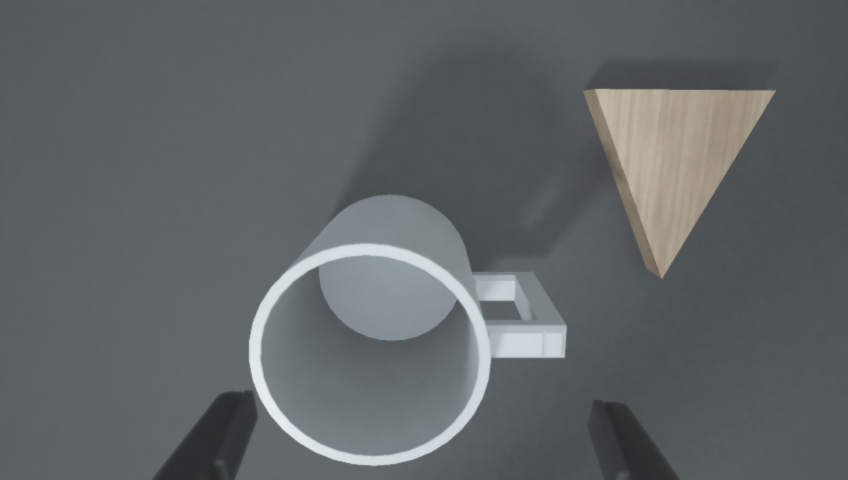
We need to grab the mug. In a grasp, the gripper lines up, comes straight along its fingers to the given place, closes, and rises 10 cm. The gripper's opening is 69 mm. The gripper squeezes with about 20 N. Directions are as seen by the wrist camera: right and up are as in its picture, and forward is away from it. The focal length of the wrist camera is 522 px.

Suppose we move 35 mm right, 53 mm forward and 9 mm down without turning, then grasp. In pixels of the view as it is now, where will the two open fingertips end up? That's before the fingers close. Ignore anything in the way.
[425, 378] and [648, 384]

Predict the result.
The fingers miss it, and close on air.

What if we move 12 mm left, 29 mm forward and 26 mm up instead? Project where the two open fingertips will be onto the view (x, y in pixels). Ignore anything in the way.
[244, 271] and [506, 278]

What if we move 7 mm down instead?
[256, 437] and [589, 447]

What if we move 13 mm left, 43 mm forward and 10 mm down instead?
[258, 391] and [495, 397]
